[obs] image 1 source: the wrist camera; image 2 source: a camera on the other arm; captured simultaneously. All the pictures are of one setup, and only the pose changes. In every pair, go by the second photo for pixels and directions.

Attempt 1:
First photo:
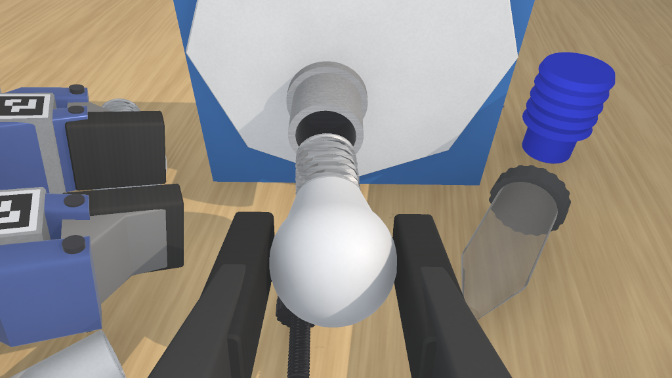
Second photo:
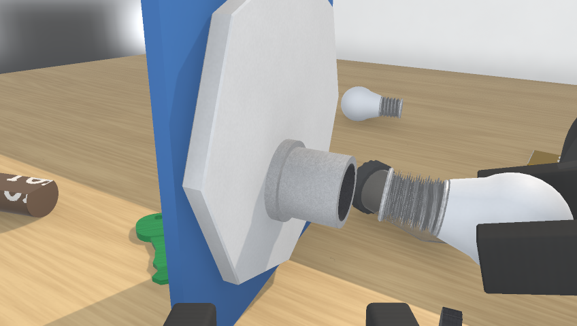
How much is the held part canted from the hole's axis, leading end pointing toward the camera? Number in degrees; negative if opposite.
5.8
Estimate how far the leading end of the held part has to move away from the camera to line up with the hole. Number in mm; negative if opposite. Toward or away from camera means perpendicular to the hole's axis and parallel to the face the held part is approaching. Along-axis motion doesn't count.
1

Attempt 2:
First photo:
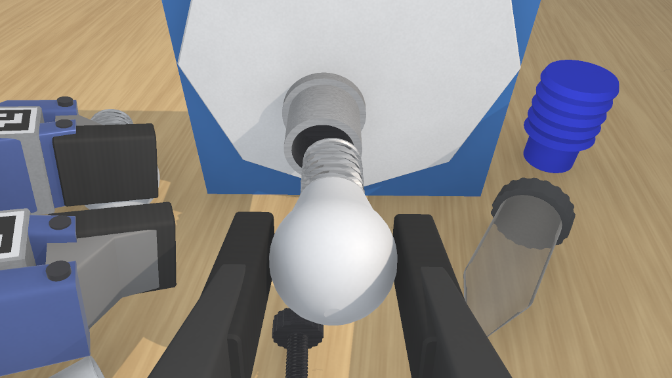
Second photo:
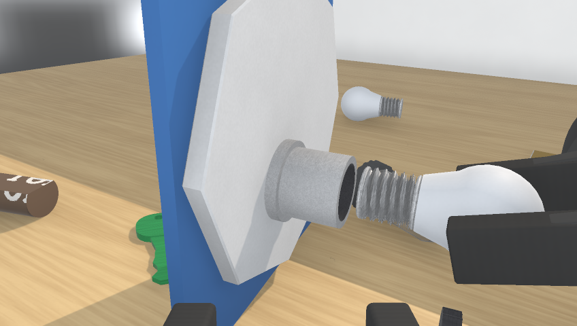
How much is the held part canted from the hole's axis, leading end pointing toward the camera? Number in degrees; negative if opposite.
0.7
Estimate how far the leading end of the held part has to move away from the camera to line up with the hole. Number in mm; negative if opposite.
-2

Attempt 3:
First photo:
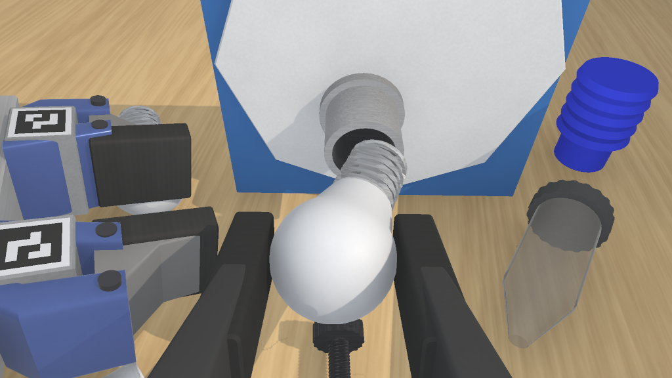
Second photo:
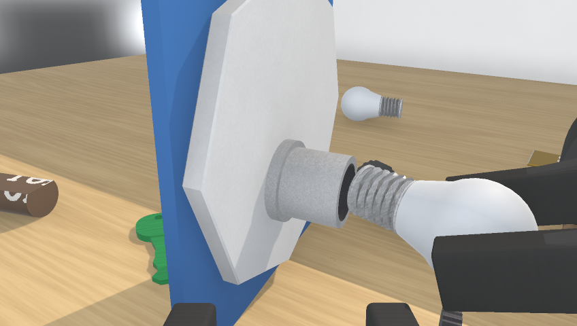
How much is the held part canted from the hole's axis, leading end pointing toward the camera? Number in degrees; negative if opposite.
-18.3
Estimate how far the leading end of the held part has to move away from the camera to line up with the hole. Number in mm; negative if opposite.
-4

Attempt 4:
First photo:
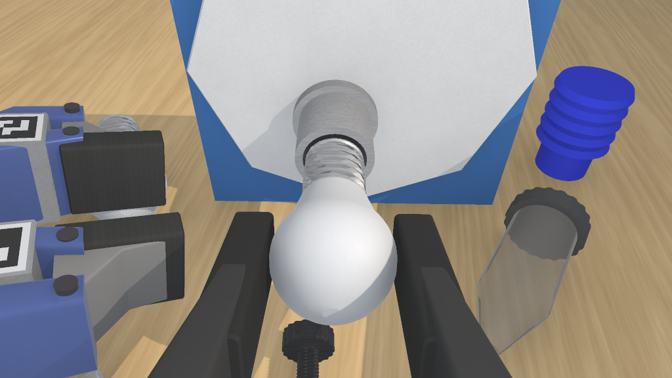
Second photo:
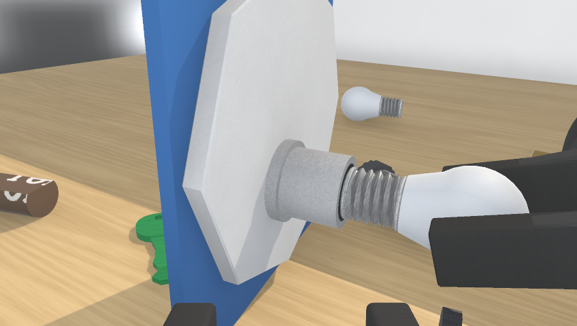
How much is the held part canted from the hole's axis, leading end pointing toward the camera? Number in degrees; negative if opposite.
0.0
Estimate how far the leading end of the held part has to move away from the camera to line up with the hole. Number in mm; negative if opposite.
0
